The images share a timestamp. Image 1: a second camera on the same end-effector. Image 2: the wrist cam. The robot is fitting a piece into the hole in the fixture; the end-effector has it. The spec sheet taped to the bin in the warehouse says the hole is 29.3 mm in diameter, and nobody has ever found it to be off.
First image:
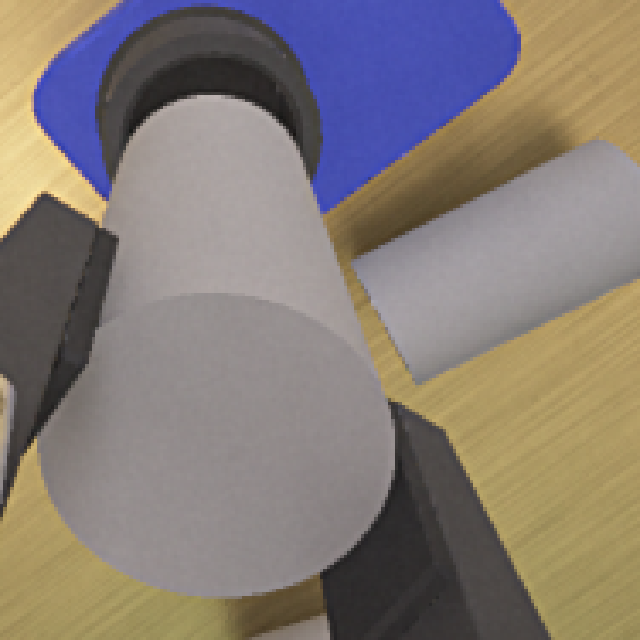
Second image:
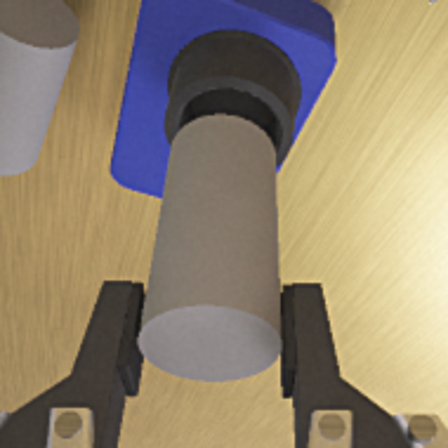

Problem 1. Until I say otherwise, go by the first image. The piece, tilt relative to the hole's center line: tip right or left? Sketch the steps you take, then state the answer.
Tip at (210, 185)
50 mm back along its center line: (213, 383)
If it were straight, that would be at (257, 376)
The difference has a component of 43.7 px left
At about 10.86 px/mm, that's 43.7 / 10.86 = 4.0 mm
Its rear end leans asin(4.0 / 50) = 5° that way, so its tip points right
Final answer: right
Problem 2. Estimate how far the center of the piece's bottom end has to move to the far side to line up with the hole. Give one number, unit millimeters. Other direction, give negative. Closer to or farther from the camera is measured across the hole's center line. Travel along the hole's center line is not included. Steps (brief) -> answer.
The first image: tip at (210, 185), hole at (212, 142)
The second image: tip at (223, 159), hole at (228, 133)
Let g be the gap along the axis, d the offset away from the first image's camera, and s the offset to the right in the first image
s ≈ -2.0 mm
In the first image it looks 6.3 mm out along the axis: 0.31 g + 0.95 d + 0.02 s = 6.3
In the second image it looks 7.1 mm out along the axis: 0.64 g - 0.44 d + 0.63 s = 7.1
Solving: g = 14.4 mm, d = 2.0 mm
Final answer: -2.0
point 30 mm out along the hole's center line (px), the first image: (231, 208)
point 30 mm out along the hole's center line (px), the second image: (218, 208)
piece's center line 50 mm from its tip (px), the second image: (213, 309)
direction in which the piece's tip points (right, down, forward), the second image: [0.00, -0.76, 0.65]
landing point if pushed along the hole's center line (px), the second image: (228, 125)
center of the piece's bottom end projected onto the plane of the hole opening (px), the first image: (203, 155)
